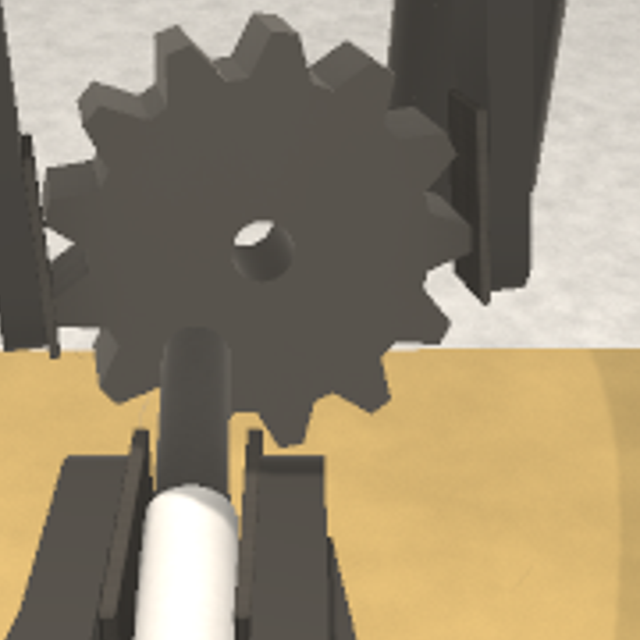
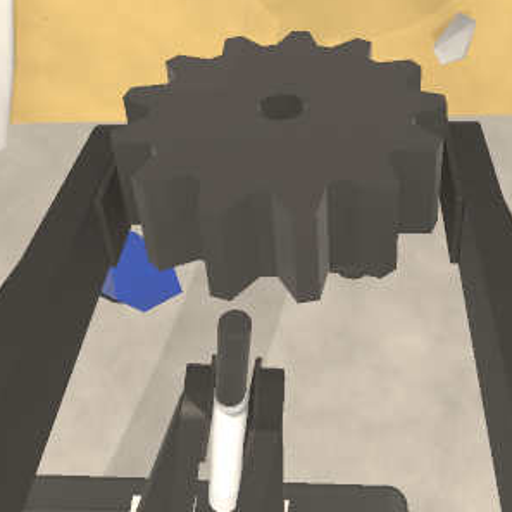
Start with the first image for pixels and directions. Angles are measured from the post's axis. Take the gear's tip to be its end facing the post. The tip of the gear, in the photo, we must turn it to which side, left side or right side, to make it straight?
left
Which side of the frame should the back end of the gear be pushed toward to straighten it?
Right
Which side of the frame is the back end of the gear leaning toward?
Left
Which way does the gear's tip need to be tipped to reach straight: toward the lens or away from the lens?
Away from the lens, by 9.7°.
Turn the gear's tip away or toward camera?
away
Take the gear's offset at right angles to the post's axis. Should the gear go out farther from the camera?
No
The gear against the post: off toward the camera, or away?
away
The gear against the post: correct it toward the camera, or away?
toward the camera
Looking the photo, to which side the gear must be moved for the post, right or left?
Left
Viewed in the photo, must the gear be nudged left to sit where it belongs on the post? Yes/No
Yes
